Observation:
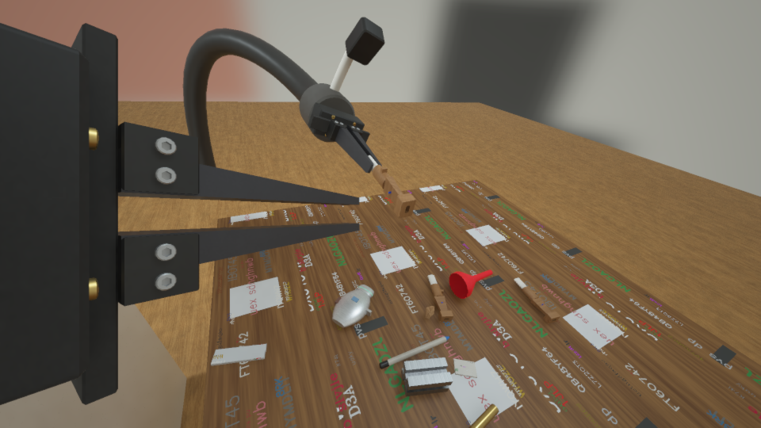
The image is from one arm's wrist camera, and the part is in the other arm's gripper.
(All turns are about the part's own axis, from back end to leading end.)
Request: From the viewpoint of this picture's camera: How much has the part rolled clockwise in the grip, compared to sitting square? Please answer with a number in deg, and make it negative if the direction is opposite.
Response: -20
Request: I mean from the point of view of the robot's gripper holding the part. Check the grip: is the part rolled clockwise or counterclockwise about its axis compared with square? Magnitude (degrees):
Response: Clockwise, 20°
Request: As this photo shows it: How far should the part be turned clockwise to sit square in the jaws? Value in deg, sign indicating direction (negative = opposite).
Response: 20
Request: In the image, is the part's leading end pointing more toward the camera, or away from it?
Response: Toward
